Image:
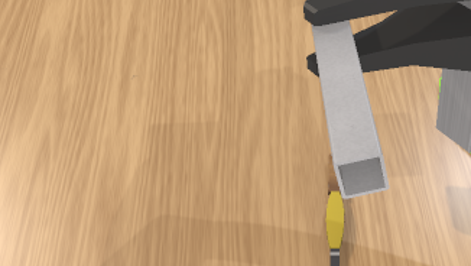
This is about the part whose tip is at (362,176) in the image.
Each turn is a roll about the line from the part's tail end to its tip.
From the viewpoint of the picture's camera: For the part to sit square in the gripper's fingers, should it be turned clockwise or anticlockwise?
Clockwise
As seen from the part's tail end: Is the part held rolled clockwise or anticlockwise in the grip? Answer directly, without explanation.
Clockwise
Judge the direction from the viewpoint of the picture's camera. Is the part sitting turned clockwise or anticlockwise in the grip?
Anticlockwise
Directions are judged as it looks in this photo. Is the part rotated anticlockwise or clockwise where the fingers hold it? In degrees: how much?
Anticlockwise, 11°
